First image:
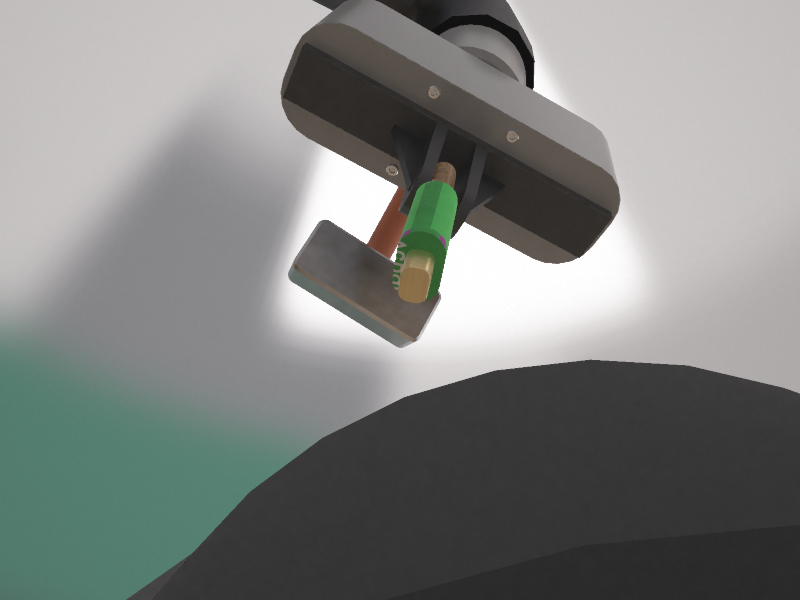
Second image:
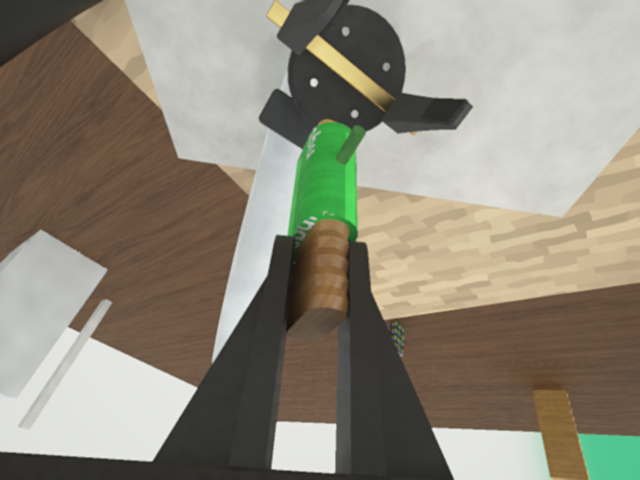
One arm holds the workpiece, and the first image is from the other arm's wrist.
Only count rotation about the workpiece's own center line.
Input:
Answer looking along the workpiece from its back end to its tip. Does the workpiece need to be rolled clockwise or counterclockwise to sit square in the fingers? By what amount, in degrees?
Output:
counterclockwise, 18.6 degrees
